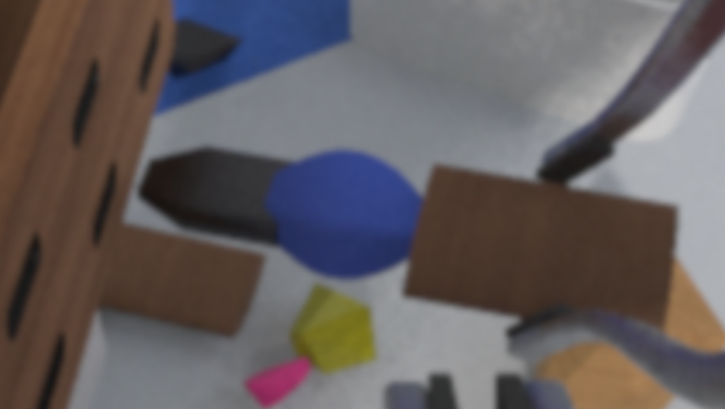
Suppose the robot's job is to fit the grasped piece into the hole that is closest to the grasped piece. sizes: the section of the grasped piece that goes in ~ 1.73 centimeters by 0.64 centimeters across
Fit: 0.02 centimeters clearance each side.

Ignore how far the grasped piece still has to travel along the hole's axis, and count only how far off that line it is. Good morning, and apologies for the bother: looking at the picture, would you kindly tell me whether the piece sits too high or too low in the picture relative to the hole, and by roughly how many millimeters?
Too high, by 5.0 mm

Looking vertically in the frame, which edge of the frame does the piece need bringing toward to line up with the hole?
The bottom edge

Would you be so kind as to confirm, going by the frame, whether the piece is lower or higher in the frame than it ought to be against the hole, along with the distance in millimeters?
Higher, 5.0 mm

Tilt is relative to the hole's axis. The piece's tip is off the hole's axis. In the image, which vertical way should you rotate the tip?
Down

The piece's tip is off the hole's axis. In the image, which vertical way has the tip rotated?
Up

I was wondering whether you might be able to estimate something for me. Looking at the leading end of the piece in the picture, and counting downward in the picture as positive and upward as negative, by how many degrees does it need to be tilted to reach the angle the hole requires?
+5°

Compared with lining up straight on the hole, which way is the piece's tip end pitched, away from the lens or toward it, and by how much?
Away from the lens, 4°

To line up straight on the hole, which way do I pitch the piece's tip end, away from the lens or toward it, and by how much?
Toward the lens, 4°
